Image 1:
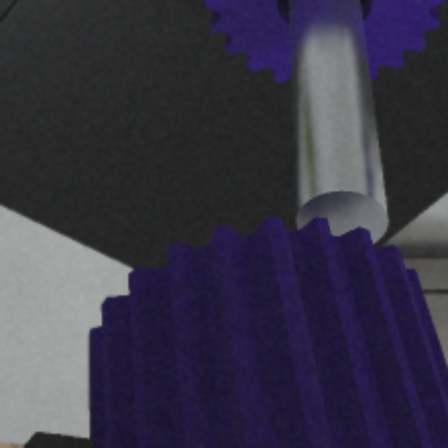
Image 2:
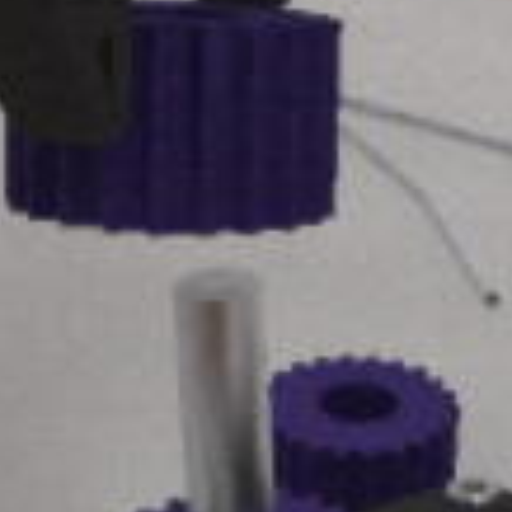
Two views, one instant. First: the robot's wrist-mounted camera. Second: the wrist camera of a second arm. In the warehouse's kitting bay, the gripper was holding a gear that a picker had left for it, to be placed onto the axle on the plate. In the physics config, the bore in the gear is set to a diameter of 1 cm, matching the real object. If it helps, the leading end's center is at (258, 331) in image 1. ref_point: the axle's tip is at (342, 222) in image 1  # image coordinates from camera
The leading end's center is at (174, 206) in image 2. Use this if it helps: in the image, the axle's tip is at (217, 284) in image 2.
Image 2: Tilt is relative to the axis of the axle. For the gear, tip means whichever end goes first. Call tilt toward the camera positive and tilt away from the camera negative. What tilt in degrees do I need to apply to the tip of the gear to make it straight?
-9°
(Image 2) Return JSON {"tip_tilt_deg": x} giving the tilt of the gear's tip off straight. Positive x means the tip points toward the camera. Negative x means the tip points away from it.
{"tip_tilt_deg": 9}
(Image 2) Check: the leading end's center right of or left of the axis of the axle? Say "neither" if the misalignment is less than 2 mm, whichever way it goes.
Left
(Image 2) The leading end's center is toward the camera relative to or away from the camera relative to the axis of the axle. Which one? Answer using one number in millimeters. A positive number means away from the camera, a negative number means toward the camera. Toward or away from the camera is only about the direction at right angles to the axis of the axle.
-6
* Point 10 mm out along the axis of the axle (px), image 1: (352, 345)
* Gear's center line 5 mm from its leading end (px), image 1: (270, 402)
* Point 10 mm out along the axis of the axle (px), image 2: (210, 169)
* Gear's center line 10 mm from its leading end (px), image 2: (175, 77)
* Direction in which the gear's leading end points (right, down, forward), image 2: [-0.06, 0.96, 0.26]
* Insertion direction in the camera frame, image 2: [-0.02, 0.91, 0.41]
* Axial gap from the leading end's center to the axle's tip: 9 mm
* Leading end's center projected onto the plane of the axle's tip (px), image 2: (181, 314)
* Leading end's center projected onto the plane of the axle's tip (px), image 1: (258, 220)
